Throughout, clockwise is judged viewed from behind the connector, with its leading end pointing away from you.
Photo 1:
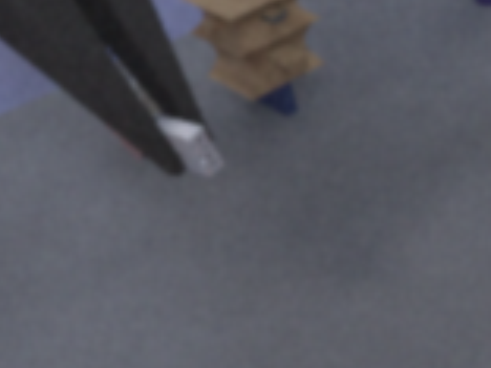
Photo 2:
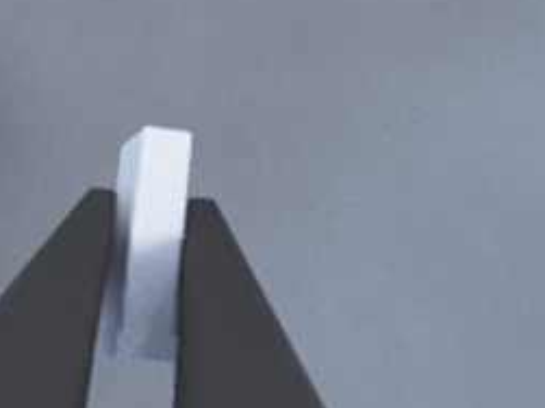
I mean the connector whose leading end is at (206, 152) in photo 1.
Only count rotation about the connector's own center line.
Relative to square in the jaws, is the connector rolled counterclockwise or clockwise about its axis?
Clockwise
